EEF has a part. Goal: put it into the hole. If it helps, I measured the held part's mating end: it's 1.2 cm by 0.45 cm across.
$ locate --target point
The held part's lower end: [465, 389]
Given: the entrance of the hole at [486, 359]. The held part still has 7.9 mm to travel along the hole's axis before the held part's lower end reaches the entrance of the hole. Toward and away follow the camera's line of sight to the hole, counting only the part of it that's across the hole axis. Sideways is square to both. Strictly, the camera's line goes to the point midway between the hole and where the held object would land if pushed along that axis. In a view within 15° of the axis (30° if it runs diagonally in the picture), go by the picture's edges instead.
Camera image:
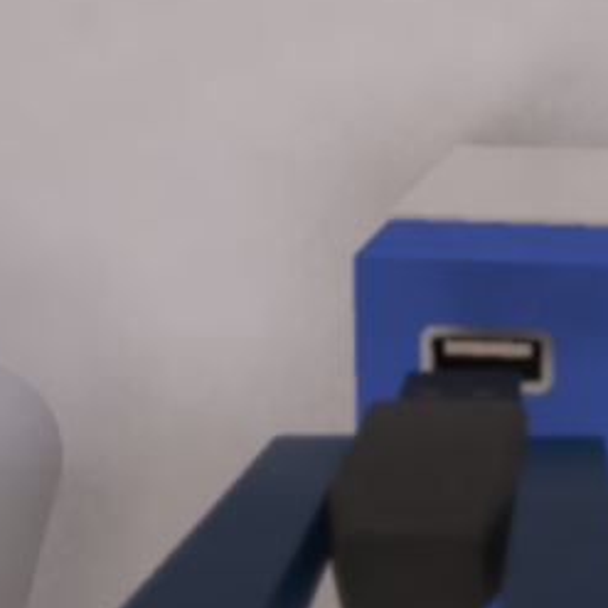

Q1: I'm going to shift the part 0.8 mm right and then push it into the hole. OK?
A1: No. Tilt the part's tail end 4° left, pivoting on its tip. Then make that move, and push it straight in.
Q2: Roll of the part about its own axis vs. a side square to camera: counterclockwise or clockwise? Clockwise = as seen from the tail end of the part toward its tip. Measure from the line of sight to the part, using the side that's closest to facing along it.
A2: Counterclockwise
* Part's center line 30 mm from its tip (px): [413, 568]
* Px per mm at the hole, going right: 8.9
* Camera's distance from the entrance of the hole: 12.0 cm
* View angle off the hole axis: 25°
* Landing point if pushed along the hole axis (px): [479, 358]
